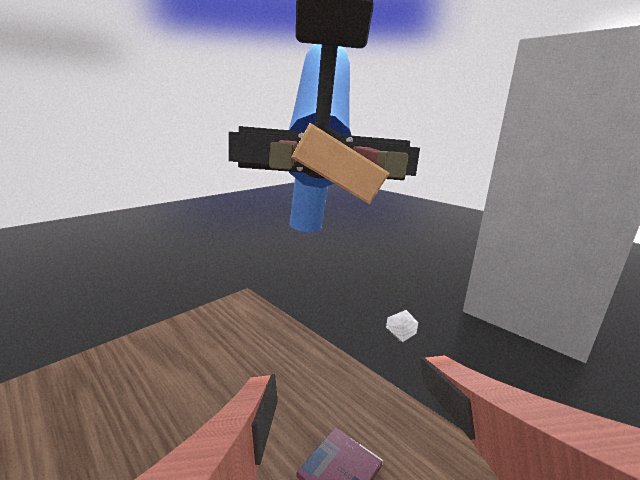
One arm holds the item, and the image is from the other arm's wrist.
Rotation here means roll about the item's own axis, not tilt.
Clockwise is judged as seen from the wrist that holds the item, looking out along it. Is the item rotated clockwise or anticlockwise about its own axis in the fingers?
Anticlockwise

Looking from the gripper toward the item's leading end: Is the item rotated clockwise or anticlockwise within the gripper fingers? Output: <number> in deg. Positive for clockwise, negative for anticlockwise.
-26

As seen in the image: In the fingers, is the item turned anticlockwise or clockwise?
Clockwise
